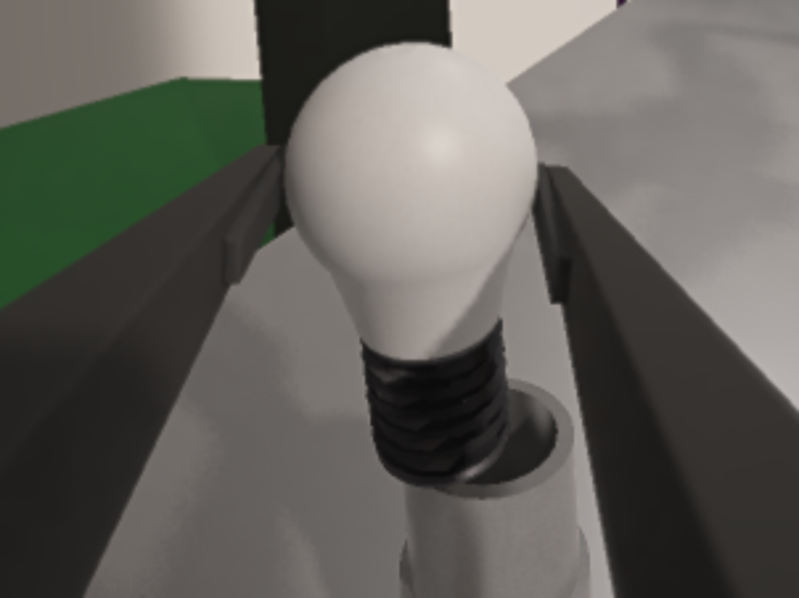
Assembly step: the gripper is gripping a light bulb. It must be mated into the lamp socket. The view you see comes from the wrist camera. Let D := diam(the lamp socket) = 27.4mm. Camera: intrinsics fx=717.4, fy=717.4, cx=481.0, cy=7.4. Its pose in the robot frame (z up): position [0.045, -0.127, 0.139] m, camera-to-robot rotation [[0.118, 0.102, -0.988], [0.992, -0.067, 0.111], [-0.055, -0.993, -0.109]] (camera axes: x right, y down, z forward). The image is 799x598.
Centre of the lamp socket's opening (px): (487, 431)
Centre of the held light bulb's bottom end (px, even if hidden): (443, 433)
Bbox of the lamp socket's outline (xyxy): [417, 386, 557, 484]
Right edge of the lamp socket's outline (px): (556, 424)
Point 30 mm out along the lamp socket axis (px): (478, 285)
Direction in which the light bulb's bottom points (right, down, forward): [0.09, 0.97, 0.21]
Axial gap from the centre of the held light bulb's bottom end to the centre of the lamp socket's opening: 5 mm
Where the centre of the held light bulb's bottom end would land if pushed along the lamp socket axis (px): (444, 456)
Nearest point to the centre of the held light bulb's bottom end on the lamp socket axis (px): (486, 409)
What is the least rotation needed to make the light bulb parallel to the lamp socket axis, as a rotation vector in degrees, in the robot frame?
[-2, -6, 0]
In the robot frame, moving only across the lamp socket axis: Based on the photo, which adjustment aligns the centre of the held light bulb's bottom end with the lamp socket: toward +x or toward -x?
-x
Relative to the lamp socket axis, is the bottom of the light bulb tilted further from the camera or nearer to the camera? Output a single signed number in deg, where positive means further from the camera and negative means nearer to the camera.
+6
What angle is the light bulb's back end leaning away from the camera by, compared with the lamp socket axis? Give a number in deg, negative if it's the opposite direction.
-6
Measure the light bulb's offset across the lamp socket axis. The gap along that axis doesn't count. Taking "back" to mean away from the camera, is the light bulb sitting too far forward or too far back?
too far forward
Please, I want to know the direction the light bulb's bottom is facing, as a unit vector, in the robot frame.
[-0.10, 0.04, -0.99]
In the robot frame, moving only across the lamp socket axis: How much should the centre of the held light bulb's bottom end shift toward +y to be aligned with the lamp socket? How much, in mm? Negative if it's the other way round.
+9
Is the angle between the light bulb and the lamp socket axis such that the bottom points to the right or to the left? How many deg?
2 degrees right
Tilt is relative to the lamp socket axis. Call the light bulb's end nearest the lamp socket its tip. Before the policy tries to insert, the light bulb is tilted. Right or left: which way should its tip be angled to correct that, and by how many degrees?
Left, 2 degrees
